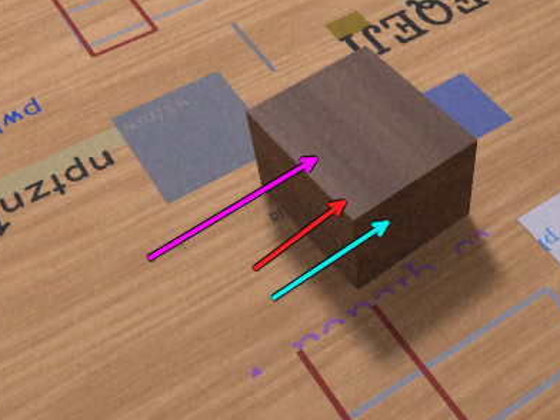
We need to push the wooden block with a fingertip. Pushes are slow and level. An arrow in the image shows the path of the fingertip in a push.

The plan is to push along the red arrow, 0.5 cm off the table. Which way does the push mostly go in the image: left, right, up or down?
right

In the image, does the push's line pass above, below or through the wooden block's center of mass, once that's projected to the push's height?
Through it

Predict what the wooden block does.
It slides along with almost no turn.
